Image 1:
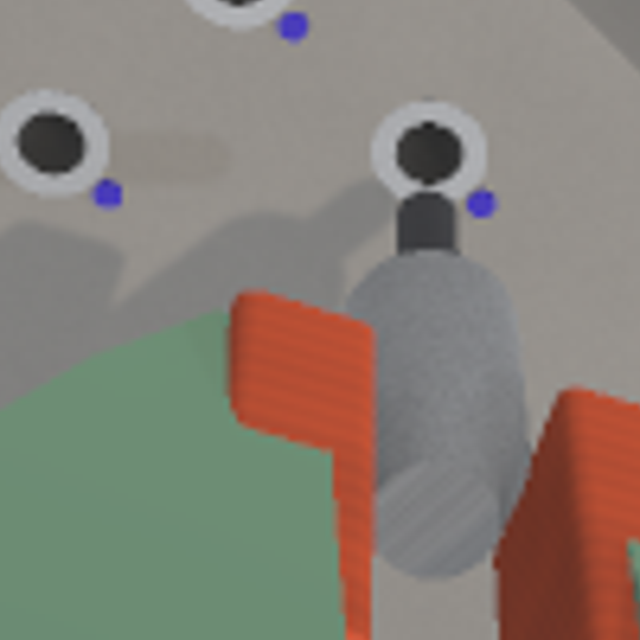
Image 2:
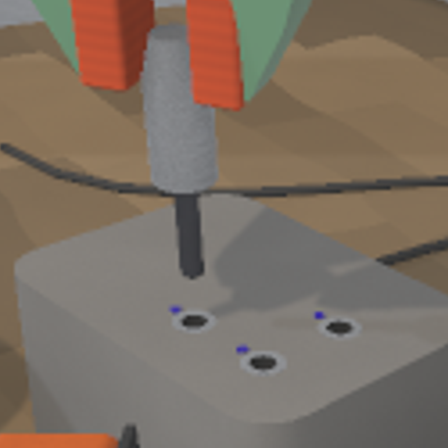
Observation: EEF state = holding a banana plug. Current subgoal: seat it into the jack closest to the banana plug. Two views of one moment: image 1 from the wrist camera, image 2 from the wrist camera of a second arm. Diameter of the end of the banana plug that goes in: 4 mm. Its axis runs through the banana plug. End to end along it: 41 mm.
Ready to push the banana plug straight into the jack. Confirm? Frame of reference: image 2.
No. Tilt the banana plug's back end 2.3° to the right and 4.0° further from the camera, pivoting on its tip. Then slide it straight in.
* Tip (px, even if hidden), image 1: (426, 214)
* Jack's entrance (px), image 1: (429, 153)
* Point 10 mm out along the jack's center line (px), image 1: (426, 221)
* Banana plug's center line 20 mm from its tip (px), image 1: (429, 346)
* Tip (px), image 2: (192, 274)
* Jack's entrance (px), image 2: (194, 321)
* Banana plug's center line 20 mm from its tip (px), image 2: (183, 165)
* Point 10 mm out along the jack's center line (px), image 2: (192, 269)
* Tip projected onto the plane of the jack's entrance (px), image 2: (194, 321)
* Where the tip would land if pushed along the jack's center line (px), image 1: (429, 153)

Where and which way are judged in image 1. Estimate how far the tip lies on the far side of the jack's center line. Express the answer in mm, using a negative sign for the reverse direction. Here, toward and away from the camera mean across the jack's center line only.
0.0
